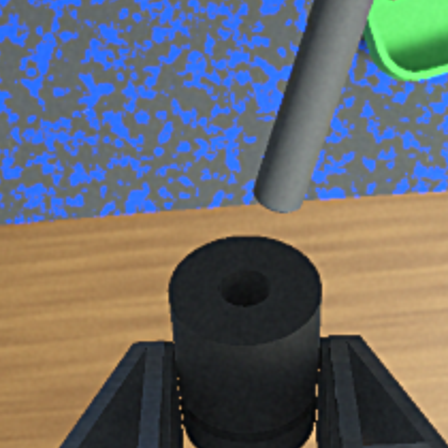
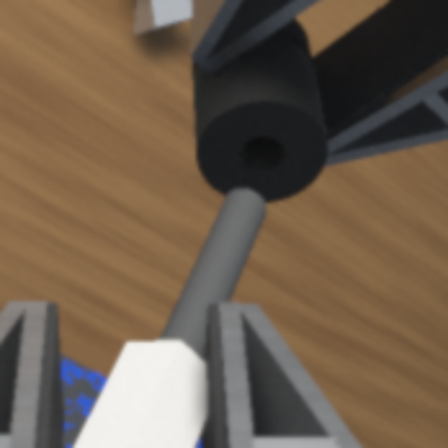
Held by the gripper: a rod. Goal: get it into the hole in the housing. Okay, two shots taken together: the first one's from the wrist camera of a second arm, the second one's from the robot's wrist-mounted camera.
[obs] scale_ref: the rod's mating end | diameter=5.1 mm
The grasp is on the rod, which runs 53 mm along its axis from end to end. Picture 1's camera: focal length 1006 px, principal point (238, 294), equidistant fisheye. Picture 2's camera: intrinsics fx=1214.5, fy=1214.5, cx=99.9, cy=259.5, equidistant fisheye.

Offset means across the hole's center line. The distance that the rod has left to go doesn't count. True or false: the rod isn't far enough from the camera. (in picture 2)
True
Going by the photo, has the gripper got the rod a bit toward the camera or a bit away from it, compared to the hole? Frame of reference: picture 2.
A bit toward the camera, 2 mm.
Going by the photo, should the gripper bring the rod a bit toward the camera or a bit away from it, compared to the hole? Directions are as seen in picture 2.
A bit away from the camera, 2 mm.
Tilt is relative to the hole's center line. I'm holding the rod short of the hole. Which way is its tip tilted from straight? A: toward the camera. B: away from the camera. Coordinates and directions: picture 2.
B
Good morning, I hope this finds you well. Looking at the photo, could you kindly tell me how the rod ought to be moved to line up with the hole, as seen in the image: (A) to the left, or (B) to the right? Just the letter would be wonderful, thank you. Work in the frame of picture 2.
B
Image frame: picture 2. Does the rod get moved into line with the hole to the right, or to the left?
right
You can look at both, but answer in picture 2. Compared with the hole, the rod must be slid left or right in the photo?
Right
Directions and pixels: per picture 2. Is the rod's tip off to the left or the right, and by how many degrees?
The right, 17°
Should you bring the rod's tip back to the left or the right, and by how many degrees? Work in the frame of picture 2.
The left, 17°
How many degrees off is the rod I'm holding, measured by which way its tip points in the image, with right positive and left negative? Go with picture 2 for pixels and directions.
17°
